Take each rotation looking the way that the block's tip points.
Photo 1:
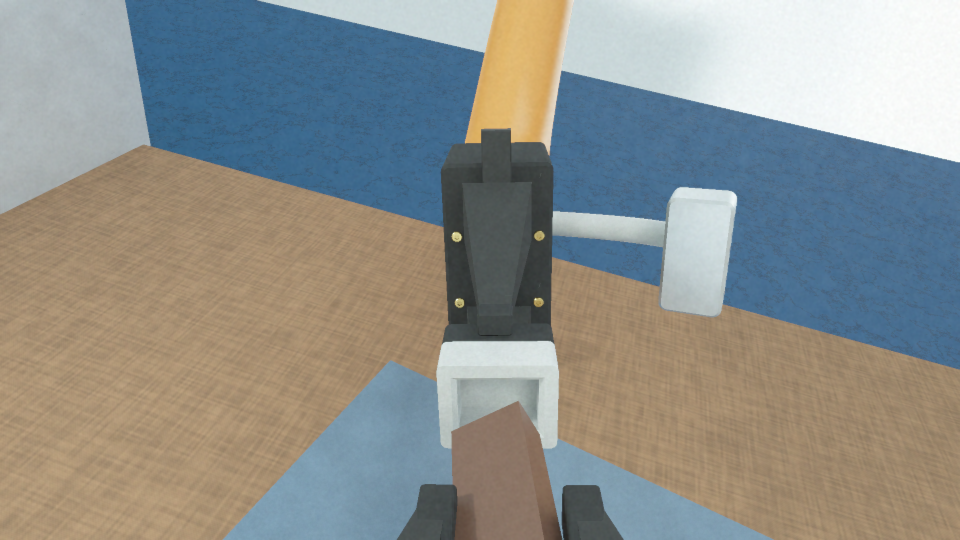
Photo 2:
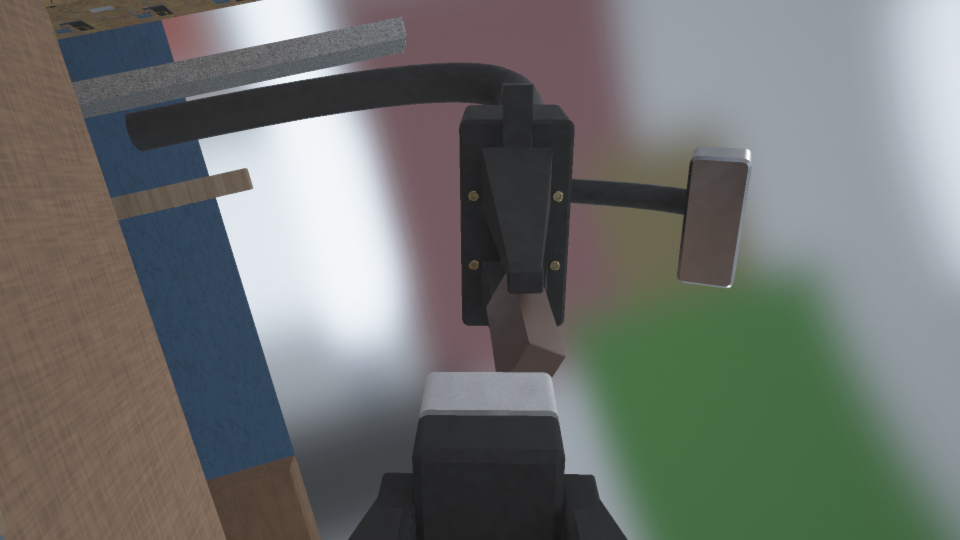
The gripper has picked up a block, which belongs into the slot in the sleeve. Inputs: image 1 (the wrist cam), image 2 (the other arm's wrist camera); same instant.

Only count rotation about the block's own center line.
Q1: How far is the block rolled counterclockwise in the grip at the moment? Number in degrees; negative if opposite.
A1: 26.1
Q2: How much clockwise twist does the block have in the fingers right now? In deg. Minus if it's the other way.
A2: -26.1
